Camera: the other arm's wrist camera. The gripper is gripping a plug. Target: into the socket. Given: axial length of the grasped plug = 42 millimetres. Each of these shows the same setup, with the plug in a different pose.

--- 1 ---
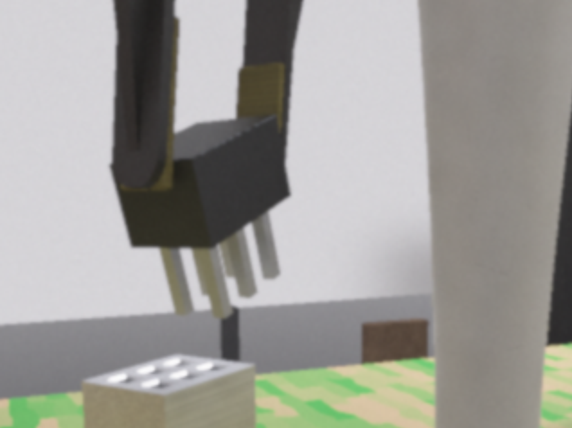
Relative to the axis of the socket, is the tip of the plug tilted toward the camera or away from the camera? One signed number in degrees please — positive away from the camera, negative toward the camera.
13.7
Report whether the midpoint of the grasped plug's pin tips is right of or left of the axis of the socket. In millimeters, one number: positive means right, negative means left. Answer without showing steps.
16.4
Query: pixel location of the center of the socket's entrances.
[171, 372]
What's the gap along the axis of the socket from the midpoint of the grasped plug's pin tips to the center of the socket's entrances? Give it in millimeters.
23.0 mm

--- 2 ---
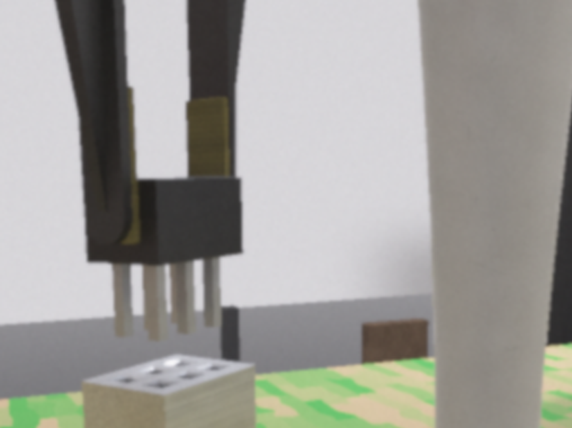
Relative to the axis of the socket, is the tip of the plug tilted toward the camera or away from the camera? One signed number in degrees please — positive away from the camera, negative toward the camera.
0.0
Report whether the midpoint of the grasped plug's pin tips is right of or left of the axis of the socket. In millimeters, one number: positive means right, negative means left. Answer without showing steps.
0.0
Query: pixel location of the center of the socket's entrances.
[171, 372]
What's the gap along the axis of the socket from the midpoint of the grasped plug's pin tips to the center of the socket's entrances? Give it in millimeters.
11.8 mm

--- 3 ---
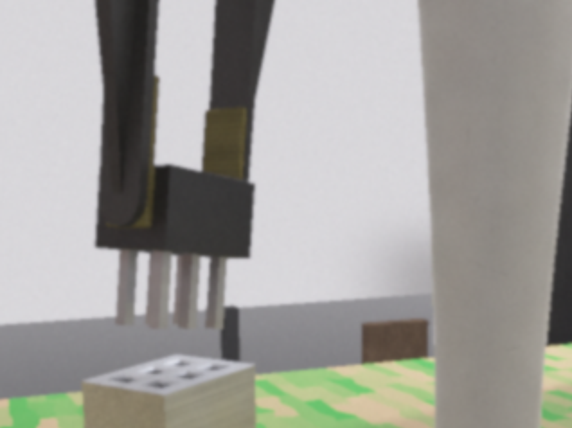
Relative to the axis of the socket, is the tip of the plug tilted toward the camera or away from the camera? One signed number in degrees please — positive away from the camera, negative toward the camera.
-6.2
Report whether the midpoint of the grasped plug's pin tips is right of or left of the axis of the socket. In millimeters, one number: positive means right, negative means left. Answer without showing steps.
0.2
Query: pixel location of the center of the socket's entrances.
[171, 372]
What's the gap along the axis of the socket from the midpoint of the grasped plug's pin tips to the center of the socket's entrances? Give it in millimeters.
13.0 mm

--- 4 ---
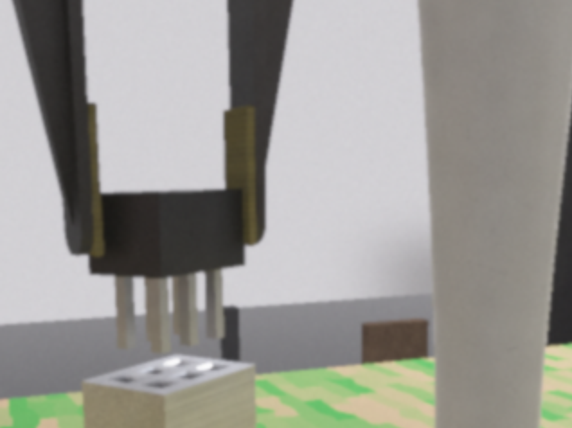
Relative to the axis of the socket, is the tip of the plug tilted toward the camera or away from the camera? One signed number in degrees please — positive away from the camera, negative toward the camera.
0.0
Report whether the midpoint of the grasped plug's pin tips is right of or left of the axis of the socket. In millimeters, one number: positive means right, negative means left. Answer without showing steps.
0.6
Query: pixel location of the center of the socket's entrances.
[171, 372]
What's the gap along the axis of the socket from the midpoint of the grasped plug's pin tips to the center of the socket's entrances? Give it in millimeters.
8.6 mm

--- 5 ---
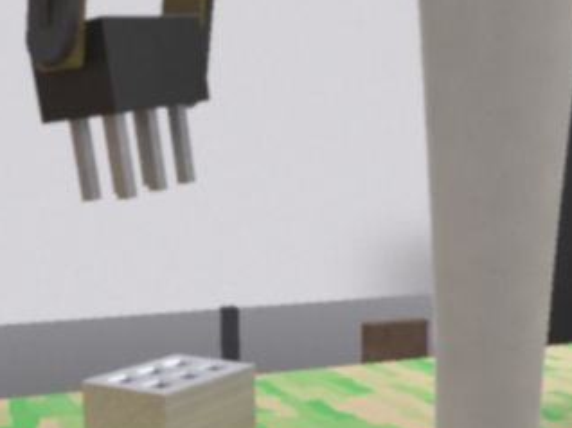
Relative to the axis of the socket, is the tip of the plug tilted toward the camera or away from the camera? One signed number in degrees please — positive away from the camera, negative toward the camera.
5.4
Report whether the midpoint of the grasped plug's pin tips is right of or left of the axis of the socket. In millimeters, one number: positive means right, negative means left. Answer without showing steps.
-6.4
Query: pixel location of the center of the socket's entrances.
[171, 372]
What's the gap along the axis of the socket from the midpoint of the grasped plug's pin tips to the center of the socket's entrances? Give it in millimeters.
50.1 mm

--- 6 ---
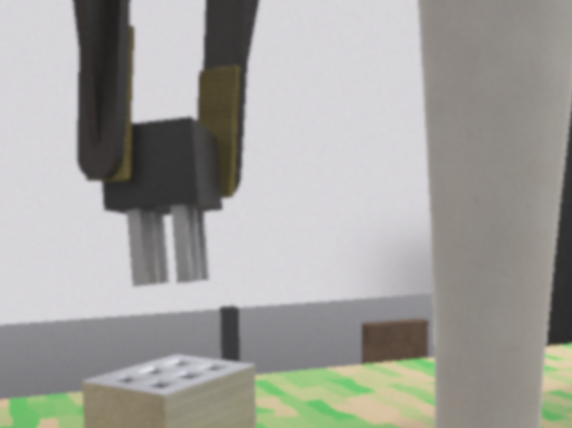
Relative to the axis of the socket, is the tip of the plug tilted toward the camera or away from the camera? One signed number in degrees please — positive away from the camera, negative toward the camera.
-5.8
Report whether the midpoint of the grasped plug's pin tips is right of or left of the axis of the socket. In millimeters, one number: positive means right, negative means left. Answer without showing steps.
1.4
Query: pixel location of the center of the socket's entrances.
[171, 372]
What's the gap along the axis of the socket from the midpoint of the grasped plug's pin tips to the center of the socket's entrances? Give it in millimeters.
24.7 mm
